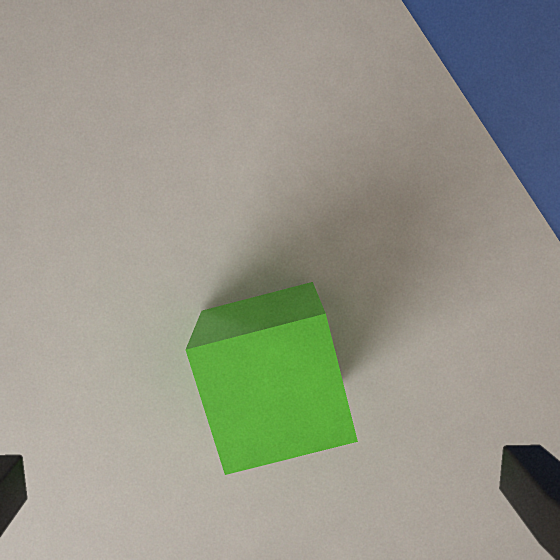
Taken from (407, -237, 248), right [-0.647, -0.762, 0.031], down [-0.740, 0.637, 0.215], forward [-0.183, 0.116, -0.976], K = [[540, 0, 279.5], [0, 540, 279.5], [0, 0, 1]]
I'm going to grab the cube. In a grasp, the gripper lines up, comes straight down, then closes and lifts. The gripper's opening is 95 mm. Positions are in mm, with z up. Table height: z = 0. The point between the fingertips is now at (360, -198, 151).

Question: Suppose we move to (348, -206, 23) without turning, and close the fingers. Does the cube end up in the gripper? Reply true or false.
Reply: true

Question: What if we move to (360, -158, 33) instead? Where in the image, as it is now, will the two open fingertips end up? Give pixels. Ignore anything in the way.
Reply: (78, 373) and (305, 370)

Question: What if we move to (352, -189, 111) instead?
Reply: (86, 434) and (431, 428)
